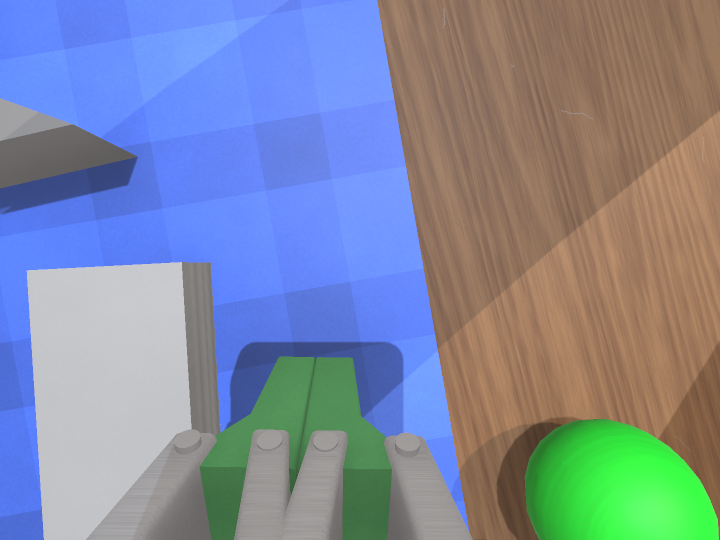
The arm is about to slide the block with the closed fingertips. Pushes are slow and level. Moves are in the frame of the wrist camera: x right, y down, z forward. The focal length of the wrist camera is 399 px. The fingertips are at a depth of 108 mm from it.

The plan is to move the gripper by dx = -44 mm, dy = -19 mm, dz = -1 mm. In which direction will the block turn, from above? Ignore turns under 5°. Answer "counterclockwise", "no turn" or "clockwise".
counterclockwise

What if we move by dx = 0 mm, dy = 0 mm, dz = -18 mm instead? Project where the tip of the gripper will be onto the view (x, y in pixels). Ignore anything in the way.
(305, 412)

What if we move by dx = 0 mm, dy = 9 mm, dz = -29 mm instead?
(302, 478)

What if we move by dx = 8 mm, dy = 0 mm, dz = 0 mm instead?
(344, 388)

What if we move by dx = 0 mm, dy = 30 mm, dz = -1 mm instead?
(315, 501)
